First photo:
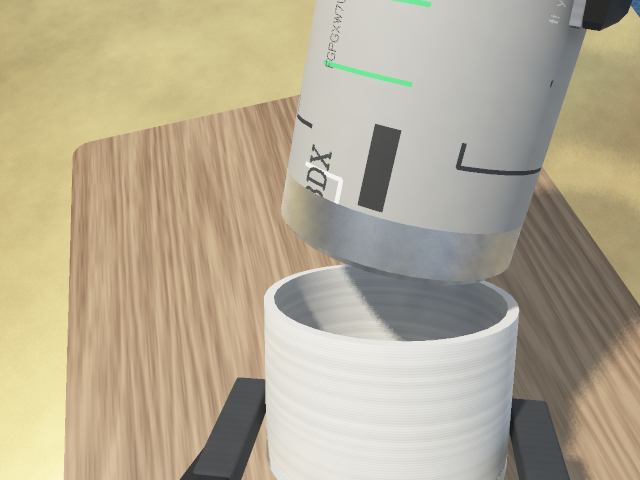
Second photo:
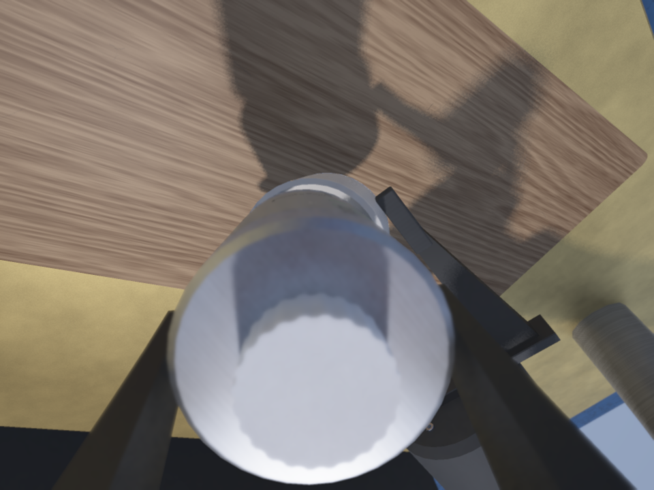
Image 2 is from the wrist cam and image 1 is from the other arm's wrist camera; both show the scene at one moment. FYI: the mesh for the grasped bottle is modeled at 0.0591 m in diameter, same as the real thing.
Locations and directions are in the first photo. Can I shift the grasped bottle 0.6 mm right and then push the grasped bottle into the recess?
Not yet. That move goes the wrong way. Swing the grasped bottle's rear end 11° left and 7° away from the camera, pivoting on its leading end. Move the grasped bottle 0.6 mm left. Then guide it straight in.
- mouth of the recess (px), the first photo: (388, 295)
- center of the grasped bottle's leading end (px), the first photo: (393, 234)
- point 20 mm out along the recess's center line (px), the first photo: (391, 221)
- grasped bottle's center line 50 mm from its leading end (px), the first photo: (442, 33)
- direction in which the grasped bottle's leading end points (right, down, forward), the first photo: [-0.19, 0.92, 0.34]
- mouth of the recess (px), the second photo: (312, 253)
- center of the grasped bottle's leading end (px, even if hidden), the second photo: (305, 263)
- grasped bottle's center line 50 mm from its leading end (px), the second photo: (309, 304)
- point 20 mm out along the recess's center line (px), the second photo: (302, 265)
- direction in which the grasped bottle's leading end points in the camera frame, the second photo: [-0.07, -0.19, 0.98]
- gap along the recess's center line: 16.6 mm
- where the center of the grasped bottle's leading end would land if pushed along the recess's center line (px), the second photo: (313, 253)
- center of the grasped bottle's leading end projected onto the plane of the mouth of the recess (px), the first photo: (391, 296)

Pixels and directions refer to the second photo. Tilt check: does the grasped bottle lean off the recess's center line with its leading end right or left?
left

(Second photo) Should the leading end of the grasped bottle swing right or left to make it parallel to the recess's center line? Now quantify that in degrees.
right, 13°
